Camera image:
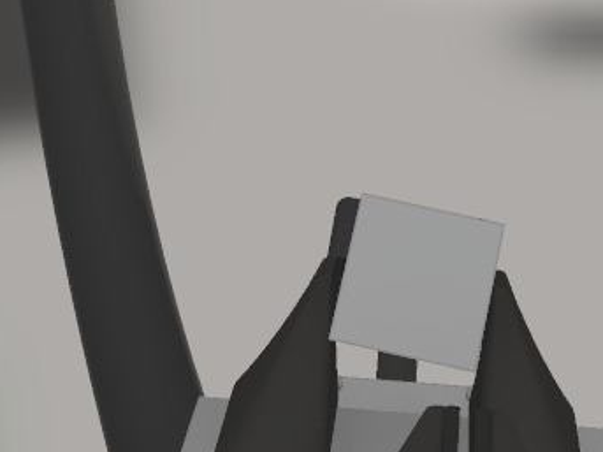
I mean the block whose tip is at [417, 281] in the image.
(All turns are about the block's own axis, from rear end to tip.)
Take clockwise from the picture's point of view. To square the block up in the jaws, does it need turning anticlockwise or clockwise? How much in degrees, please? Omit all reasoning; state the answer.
8 degrees anticlockwise
